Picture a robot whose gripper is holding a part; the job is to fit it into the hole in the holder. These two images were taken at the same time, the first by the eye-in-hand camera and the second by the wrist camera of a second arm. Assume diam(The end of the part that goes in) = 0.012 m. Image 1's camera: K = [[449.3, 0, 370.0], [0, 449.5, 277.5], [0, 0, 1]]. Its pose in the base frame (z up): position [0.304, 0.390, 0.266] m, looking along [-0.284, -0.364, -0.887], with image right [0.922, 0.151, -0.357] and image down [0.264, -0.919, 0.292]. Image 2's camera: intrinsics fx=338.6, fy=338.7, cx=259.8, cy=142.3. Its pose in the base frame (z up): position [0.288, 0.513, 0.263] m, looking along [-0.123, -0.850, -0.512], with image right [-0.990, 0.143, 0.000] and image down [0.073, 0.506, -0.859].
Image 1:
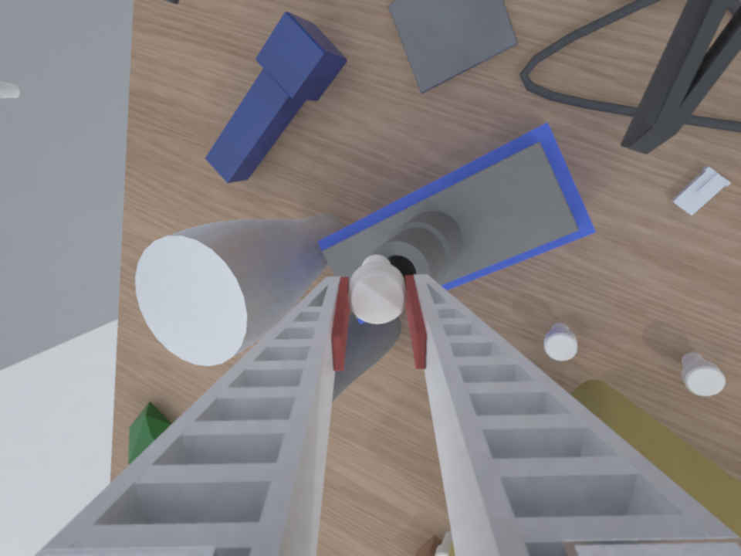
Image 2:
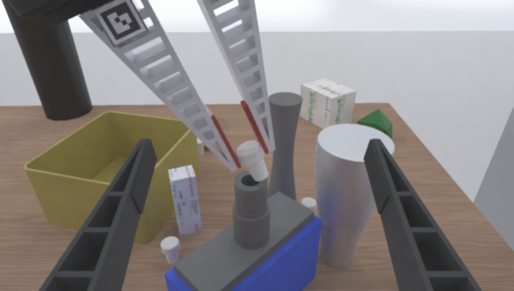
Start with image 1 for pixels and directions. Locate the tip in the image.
(376, 268)
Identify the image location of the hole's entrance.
(398, 273)
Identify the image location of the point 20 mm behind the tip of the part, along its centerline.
(377, 294)
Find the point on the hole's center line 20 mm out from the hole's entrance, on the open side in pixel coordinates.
(377, 292)
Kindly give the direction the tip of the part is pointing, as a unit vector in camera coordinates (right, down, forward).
[0.00, -0.38, 0.92]
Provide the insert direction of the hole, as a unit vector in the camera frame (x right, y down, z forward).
[0.36, -0.29, 0.89]
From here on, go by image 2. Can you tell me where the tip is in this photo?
(261, 176)
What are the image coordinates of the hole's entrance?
(250, 180)
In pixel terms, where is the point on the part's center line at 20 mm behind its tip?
(249, 152)
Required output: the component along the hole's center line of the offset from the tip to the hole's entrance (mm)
3.3 mm
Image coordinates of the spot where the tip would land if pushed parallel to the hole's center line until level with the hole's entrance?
(261, 180)
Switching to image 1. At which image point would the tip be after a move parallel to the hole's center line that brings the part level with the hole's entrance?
(379, 266)
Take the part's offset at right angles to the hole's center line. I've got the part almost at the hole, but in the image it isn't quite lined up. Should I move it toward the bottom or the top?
bottom
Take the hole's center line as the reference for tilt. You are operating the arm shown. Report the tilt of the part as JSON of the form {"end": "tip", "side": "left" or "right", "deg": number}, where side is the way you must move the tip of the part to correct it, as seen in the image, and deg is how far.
{"end": "tip", "side": "right", "deg": 21}
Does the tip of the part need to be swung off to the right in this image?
Yes.
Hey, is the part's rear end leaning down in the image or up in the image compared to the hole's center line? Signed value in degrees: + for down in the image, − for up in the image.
4
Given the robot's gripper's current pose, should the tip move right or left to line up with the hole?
right
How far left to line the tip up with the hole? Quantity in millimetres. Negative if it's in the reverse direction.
-6.4
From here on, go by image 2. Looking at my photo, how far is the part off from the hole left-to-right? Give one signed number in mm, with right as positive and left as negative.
+6.7 mm
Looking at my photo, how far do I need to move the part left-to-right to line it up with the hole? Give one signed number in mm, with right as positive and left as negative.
-6.7 mm
